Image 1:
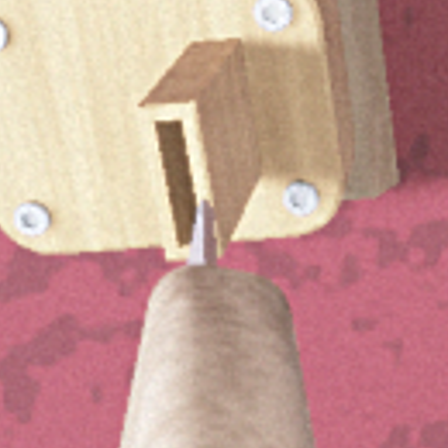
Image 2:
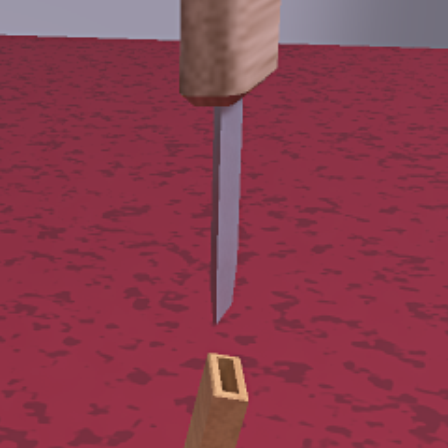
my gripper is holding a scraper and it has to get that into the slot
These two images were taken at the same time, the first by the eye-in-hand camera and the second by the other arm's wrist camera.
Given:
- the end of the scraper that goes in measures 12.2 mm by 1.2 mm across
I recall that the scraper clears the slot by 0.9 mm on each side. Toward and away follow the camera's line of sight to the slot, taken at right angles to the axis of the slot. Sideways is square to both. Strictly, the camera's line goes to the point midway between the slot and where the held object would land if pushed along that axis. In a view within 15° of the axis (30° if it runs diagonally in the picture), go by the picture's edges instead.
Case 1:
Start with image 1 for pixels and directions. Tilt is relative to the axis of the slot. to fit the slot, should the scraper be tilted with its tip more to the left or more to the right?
right
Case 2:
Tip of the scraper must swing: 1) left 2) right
2
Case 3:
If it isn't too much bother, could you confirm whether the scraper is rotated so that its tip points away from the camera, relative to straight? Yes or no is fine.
Yes
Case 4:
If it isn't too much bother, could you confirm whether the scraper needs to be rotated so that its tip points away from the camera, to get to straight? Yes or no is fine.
No
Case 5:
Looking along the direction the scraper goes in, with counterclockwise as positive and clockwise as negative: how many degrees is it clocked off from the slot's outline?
-21°
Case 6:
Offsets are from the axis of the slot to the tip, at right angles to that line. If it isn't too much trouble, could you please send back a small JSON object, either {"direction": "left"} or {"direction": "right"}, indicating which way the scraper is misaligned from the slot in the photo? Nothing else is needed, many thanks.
{"direction": "right"}
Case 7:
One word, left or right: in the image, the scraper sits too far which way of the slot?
right
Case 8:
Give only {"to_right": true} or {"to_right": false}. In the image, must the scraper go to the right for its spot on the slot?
{"to_right": false}
